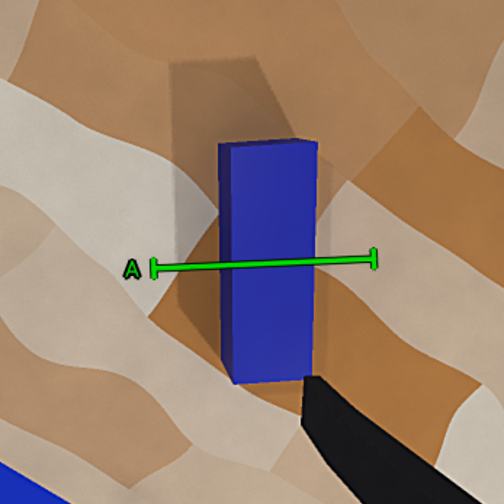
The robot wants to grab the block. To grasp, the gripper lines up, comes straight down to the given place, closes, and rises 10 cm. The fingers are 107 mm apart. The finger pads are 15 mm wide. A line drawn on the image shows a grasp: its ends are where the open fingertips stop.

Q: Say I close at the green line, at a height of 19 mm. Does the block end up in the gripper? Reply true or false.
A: true
